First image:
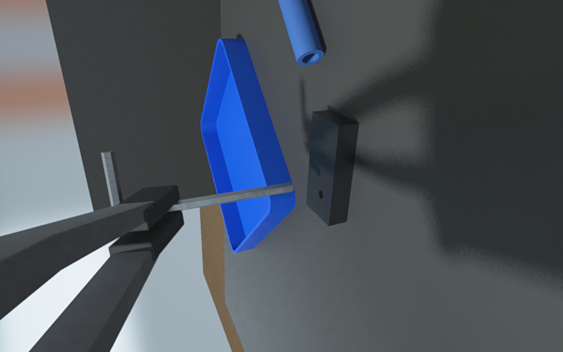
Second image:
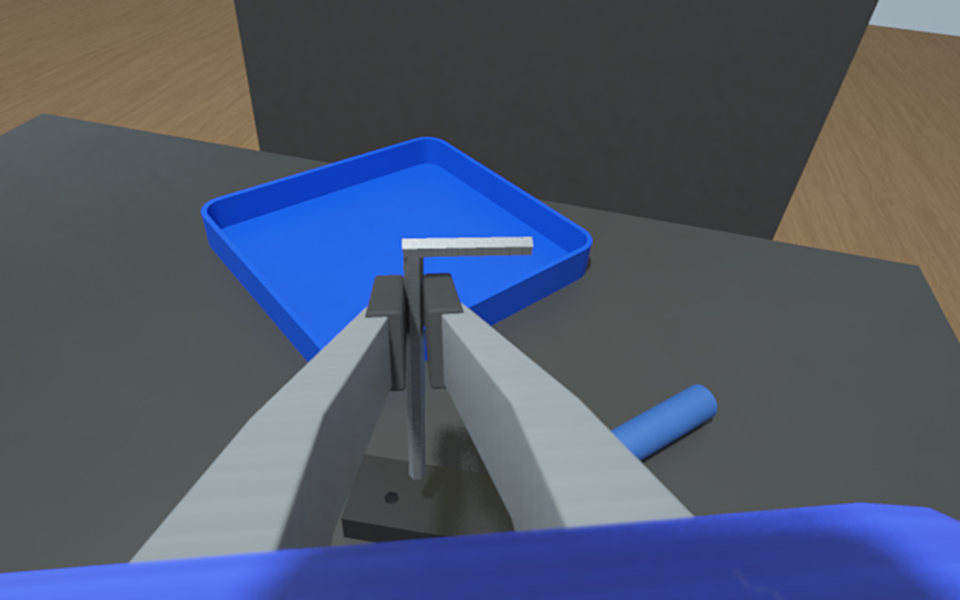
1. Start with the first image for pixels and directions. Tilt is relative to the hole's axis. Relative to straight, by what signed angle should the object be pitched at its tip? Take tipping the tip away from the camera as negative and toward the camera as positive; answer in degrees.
-5°
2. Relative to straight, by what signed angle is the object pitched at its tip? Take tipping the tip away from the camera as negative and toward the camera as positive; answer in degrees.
+5°
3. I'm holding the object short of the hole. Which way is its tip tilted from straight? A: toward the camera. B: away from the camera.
A
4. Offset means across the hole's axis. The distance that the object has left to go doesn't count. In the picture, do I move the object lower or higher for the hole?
Move it lower in the picture.
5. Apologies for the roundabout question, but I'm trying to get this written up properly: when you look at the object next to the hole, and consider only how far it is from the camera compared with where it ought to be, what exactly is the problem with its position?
It's too close to the camera
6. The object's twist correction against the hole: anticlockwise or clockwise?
The twist correction is clockwise.
